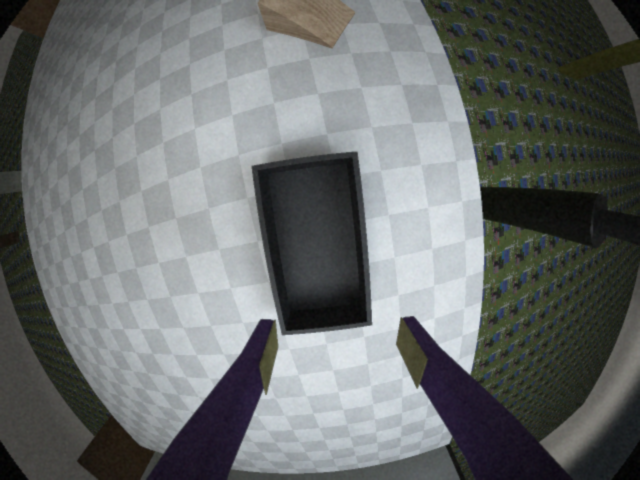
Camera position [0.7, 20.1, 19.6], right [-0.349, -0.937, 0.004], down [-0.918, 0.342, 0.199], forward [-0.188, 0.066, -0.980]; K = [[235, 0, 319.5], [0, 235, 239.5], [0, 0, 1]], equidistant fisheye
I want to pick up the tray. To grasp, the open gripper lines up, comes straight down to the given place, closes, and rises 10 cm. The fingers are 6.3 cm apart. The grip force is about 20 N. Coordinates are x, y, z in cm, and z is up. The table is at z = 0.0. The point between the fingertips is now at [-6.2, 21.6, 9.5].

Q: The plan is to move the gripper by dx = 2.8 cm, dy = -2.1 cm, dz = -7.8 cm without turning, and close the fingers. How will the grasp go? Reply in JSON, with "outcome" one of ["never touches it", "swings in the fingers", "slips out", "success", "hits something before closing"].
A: {"outcome": "success"}
